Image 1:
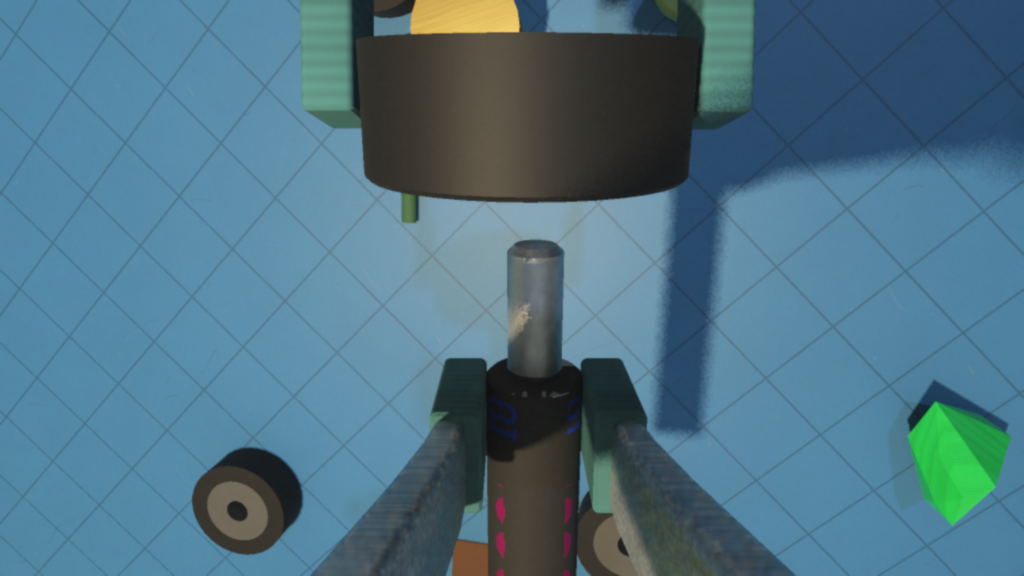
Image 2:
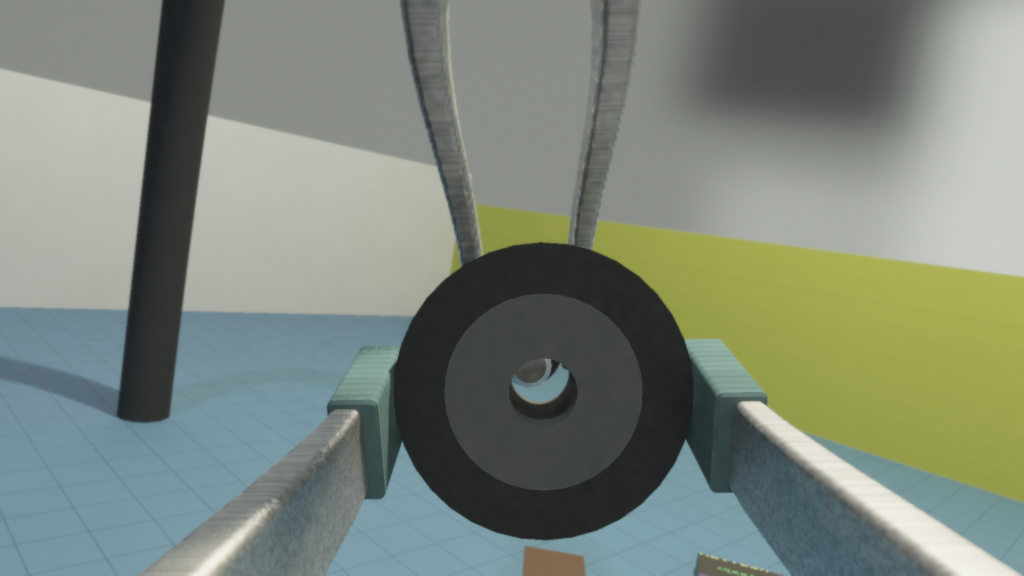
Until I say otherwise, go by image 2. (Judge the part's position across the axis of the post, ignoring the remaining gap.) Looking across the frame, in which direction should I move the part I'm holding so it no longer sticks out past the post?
To the left.

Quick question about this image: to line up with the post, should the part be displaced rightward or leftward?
It should be displaced leftward.
